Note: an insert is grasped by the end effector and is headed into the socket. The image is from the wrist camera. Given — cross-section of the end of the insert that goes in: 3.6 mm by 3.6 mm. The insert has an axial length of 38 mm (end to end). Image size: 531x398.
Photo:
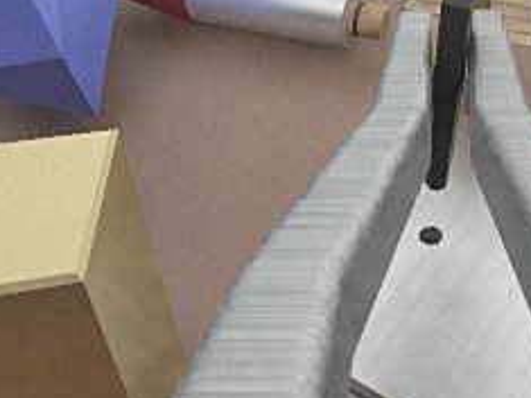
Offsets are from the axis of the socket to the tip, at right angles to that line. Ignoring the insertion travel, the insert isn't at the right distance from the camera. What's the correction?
Bring it closer to the camera.

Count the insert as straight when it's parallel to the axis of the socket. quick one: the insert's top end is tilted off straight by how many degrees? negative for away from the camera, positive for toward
+3°

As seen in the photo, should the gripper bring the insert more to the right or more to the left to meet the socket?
It should bring it more to the left.

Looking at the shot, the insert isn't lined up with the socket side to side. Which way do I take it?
Left

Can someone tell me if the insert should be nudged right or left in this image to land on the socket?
It should be nudged left.

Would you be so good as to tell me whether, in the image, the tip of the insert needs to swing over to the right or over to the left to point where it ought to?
It needs to swing 4° over to the right.
